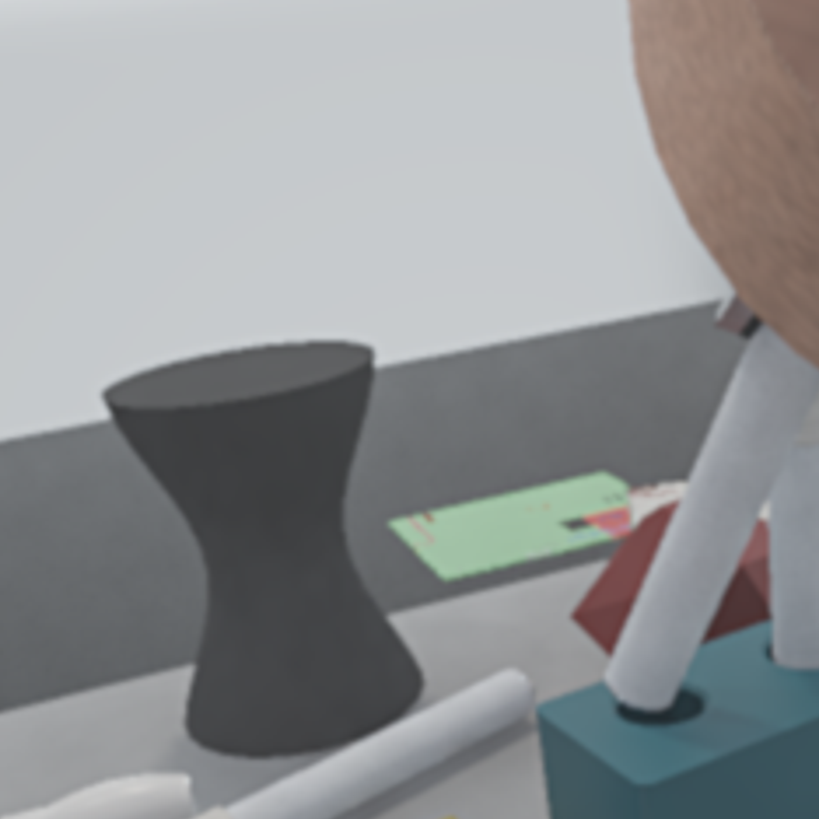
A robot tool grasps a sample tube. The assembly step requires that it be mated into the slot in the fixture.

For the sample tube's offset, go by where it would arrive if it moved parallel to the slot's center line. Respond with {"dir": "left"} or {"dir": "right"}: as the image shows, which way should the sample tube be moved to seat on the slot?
{"dir": "right"}
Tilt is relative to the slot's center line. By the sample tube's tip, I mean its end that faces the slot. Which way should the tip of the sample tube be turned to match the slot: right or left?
Right
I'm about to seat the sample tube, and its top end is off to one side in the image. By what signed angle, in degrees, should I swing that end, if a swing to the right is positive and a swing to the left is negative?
-24°
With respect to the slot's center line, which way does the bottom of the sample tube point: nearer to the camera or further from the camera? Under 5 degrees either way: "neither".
further
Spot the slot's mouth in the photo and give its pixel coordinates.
x=660, y=702
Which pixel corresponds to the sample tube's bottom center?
x=637, y=690
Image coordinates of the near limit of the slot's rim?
x=662, y=723
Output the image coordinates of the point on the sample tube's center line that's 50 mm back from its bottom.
x=741, y=460
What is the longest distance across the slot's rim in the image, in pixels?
89 px
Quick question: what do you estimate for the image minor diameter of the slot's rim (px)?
41 px
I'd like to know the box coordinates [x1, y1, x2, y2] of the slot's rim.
[616, 682, 705, 723]
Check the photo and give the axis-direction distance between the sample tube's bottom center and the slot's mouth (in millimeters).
2.8 mm
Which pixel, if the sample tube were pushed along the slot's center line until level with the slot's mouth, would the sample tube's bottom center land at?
x=638, y=703
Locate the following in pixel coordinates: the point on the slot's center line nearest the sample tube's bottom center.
x=659, y=689
